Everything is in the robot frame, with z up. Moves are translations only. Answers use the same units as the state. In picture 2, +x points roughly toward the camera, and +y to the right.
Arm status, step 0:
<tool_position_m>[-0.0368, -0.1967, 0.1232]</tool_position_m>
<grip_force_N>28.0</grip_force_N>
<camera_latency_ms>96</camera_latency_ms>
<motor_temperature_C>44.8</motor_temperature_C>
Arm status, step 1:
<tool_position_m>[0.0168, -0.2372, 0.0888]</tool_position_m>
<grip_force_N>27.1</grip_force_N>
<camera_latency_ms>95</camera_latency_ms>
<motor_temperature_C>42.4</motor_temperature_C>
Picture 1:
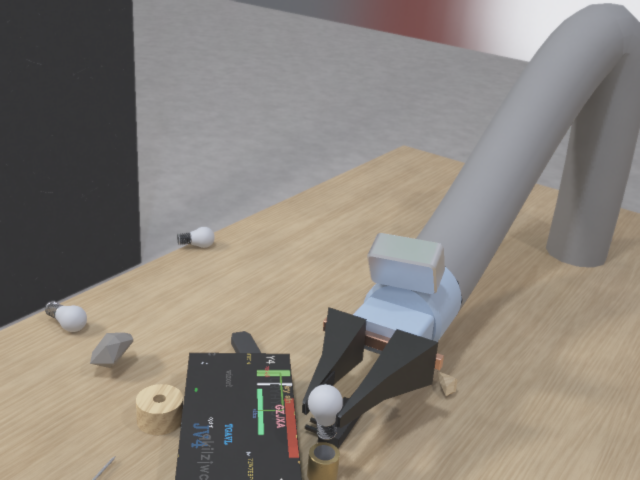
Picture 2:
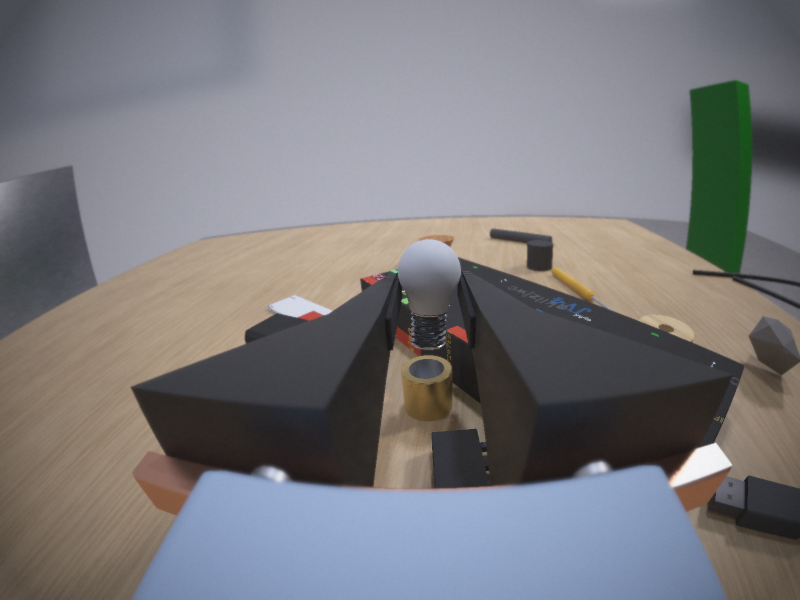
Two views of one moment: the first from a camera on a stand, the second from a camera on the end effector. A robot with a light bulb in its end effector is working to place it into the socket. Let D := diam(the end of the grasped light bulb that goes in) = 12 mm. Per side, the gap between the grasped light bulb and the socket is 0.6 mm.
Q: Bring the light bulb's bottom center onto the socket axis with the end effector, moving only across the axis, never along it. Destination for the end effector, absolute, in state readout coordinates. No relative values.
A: [0.0131, -0.2380, 0.0888]

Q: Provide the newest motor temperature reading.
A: 42.4 C
